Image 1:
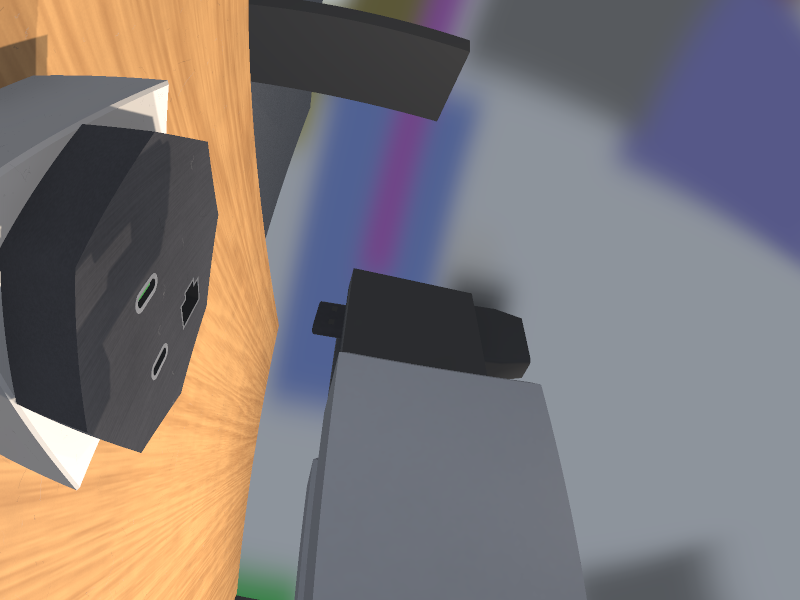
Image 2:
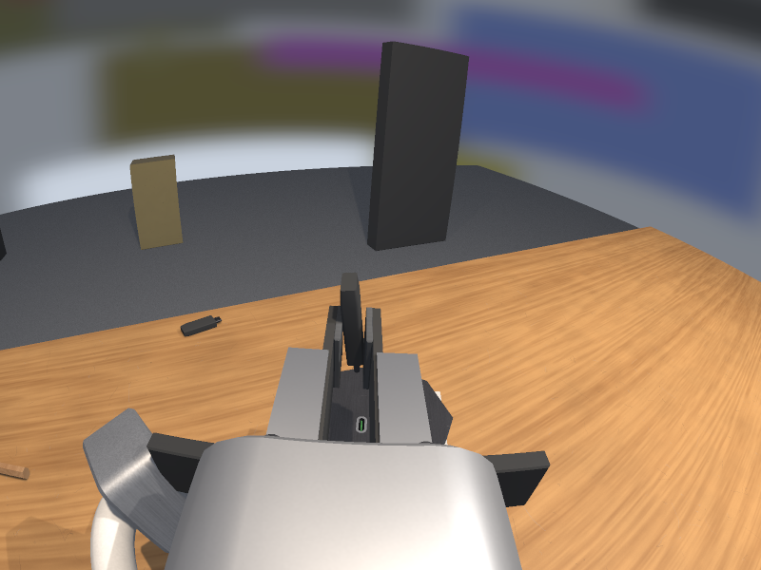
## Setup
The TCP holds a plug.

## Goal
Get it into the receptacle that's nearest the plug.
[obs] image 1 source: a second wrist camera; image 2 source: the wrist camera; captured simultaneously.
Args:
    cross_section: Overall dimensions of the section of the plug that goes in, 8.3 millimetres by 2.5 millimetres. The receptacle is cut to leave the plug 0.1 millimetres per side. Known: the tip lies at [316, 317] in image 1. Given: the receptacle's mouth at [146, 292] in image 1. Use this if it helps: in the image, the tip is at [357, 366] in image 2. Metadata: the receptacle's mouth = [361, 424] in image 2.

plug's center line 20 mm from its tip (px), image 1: [417, 332]
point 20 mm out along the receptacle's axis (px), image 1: [232, 312]
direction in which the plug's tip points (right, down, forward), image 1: [-0.99, -0.15, -0.06]
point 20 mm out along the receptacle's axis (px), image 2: [363, 395]
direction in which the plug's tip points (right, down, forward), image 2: [0.04, 0.86, 0.51]
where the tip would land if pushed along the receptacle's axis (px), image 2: [353, 424]
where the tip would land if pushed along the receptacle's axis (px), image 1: [144, 279]
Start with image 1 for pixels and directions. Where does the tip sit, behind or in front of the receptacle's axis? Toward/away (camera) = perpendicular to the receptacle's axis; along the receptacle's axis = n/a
in front
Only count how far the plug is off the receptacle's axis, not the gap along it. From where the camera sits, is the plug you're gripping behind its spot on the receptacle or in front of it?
In front
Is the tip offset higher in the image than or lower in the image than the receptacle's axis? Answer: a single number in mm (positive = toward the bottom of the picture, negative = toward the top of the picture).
-2.6
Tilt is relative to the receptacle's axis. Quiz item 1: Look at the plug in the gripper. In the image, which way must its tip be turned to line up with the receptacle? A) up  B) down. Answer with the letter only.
A
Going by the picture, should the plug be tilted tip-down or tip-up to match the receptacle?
tip-up
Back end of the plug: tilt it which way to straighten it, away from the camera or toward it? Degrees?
Away from the camera, 7°
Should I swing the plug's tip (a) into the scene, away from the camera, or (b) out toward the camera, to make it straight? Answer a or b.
b
